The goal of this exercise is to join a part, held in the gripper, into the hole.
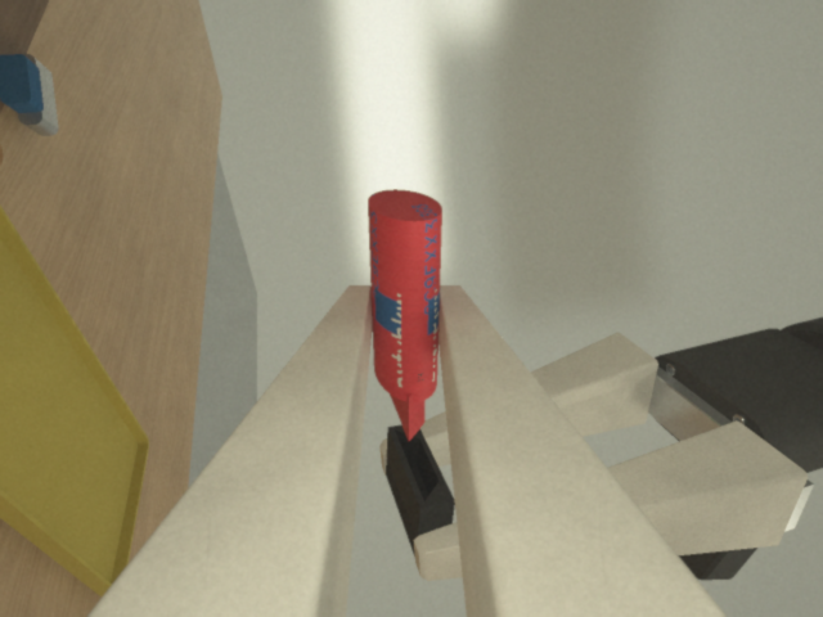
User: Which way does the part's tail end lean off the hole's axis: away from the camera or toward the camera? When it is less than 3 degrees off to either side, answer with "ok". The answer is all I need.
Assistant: ok
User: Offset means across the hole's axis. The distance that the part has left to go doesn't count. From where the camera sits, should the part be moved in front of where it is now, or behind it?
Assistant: in front
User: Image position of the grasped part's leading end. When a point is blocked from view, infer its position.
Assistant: (405, 407)
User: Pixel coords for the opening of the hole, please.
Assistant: (418, 460)
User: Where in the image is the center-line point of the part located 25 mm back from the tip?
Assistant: (404, 339)
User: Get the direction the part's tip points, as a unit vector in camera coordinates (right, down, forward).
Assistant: [0.00, 0.89, 0.46]
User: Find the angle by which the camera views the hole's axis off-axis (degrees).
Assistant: 47 degrees
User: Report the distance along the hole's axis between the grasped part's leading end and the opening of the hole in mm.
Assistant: 19.6 mm
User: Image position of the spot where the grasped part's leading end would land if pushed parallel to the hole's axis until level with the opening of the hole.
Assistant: (402, 454)
